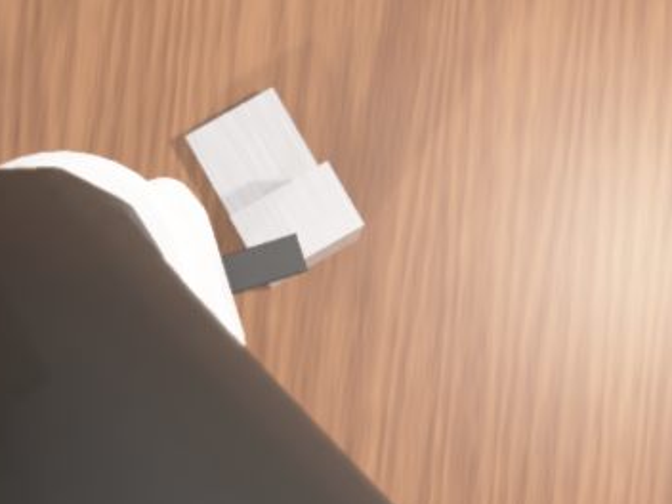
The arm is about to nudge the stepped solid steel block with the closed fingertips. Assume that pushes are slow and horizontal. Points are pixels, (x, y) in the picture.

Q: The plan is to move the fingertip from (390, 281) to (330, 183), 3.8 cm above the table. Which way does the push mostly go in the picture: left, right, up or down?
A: up

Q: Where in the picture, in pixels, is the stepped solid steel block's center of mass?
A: (287, 211)

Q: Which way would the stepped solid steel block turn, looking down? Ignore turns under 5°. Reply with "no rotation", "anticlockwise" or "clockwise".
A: anticlockwise
